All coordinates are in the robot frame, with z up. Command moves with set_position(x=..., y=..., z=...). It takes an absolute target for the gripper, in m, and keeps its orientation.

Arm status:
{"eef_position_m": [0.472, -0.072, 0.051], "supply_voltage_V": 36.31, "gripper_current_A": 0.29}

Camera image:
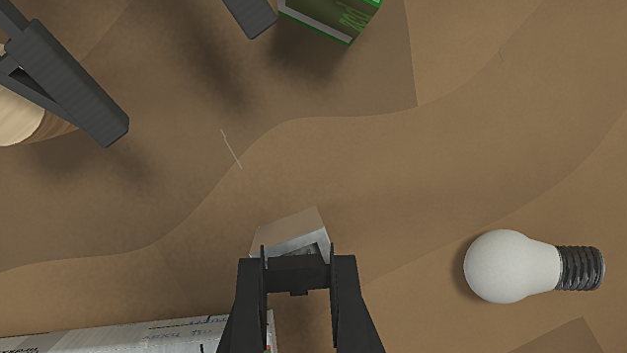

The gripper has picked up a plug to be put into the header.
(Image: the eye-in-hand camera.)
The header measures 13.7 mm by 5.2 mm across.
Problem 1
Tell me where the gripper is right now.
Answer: [0.472, -0.072, 0.051]
